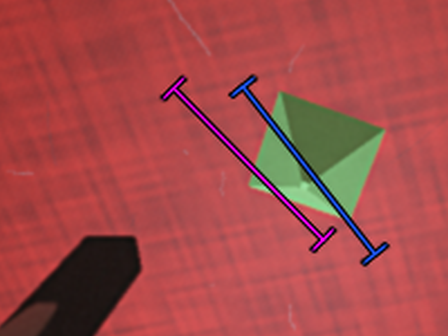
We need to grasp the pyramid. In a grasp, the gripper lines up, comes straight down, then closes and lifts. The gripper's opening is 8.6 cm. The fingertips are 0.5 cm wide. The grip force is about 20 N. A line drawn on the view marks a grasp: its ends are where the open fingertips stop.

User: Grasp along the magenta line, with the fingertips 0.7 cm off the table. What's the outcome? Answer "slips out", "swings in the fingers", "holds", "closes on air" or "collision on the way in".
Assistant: slips out
